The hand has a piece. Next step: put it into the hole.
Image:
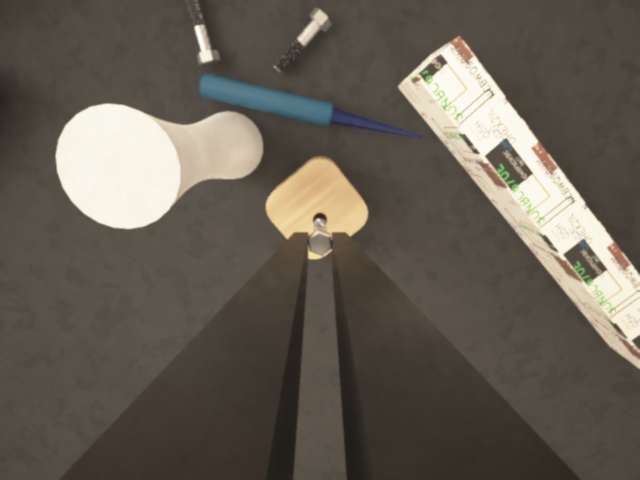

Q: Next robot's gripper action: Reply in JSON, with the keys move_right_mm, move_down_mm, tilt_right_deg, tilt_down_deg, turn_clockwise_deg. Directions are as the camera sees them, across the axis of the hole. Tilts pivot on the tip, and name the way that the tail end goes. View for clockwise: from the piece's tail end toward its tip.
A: {"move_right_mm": 0.0, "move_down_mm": 0.0, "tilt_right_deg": 0, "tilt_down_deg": 0, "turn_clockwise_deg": 0}

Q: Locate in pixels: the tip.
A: [320, 224]

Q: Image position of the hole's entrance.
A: [320, 219]

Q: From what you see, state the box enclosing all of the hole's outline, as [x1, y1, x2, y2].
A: [312, 212, 327, 226]

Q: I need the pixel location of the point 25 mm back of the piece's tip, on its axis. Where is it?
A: [320, 241]

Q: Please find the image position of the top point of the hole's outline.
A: [320, 212]

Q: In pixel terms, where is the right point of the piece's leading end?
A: [325, 224]

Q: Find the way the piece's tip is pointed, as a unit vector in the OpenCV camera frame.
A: [0.00, -0.27, 0.96]

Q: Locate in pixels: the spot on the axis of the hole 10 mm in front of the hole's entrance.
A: [320, 225]

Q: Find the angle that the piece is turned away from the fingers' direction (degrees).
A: 0.0°

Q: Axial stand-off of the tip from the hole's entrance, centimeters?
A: Can't tell exactly from nearly end-on: about 0.30 to 2.10 cm. A look from the side would settle it.

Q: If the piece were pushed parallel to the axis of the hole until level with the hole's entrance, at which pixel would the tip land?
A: [320, 219]

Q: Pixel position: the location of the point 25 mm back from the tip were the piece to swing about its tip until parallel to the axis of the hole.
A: [320, 241]
